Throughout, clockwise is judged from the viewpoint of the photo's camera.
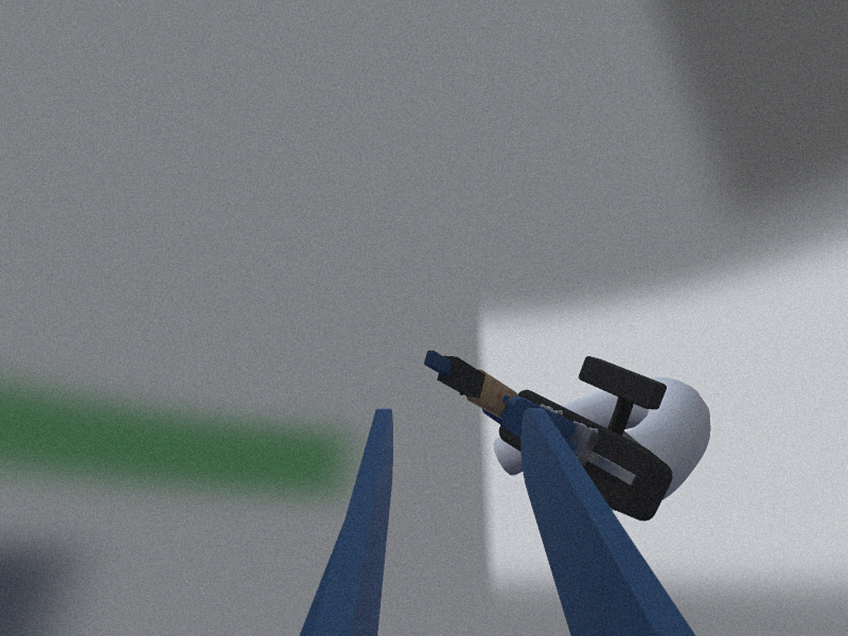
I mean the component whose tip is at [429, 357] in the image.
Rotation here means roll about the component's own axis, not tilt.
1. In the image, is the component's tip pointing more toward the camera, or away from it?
Toward
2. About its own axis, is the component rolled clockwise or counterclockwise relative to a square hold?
Counterclockwise
